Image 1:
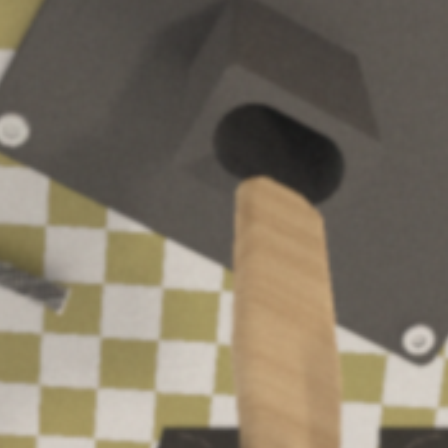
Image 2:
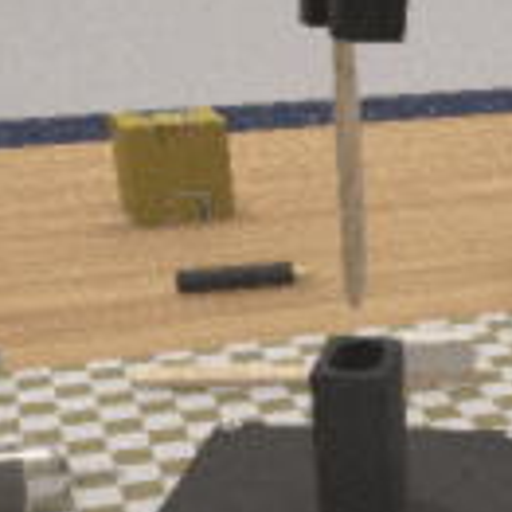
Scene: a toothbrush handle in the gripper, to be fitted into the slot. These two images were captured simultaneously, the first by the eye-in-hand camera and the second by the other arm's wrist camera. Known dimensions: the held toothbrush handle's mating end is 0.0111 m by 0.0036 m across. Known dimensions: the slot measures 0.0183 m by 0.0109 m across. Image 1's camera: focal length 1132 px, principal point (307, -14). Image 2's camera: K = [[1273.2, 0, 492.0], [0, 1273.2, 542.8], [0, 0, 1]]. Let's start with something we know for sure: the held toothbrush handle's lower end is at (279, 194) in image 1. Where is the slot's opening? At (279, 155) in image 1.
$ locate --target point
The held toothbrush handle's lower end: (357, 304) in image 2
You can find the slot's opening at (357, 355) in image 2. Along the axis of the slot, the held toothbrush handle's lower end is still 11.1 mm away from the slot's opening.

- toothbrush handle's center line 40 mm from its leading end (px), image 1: (287, 386)
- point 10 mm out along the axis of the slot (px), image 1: (280, 187)
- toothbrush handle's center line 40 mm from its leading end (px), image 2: (346, 98)
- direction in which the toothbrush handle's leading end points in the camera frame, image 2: [0.00, 0.88, 0.48]
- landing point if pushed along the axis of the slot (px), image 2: (359, 355)
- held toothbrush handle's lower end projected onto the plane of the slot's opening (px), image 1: (277, 158)

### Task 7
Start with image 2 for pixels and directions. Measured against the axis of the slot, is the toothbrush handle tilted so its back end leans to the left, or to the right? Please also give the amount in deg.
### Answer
0 degrees

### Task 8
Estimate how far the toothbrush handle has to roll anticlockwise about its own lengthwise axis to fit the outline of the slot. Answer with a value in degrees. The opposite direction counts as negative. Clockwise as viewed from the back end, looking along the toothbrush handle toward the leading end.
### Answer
0

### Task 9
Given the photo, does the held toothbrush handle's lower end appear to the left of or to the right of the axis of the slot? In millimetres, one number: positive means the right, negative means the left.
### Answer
0.5
